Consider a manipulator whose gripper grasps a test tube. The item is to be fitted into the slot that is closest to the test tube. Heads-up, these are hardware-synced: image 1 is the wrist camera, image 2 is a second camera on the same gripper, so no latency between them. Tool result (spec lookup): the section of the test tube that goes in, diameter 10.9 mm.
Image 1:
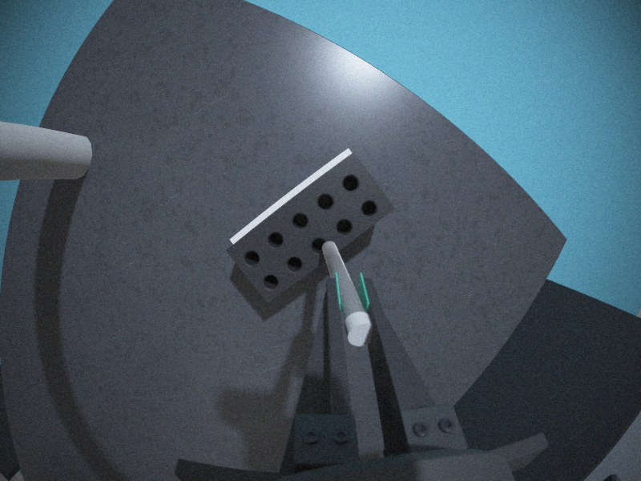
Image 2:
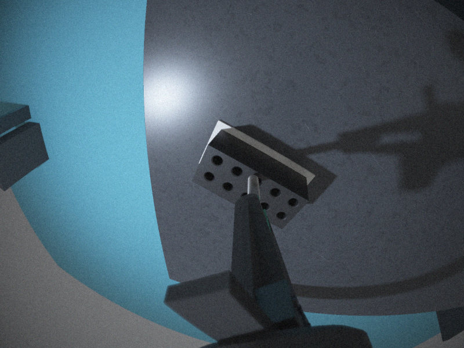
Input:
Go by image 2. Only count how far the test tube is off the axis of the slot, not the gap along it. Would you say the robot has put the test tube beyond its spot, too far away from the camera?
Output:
No

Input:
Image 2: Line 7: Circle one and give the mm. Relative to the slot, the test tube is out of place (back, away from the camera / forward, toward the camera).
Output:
Forward, toward the camera, 5.9 mm

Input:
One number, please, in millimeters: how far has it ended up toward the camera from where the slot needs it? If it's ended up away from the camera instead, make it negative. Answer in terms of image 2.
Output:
+5.9 mm

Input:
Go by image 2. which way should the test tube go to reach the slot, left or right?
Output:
right

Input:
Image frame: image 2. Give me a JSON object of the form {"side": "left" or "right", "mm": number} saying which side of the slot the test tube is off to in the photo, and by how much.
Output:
{"side": "left", "mm": 4.4}

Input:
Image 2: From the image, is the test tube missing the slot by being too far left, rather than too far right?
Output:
Yes

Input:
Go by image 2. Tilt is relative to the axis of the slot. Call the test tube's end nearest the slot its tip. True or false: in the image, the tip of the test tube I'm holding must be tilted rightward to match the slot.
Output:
True

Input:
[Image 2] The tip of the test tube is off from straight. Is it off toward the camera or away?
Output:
away

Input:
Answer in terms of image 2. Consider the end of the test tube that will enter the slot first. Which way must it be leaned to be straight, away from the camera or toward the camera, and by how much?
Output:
Toward the camera, 12.7°
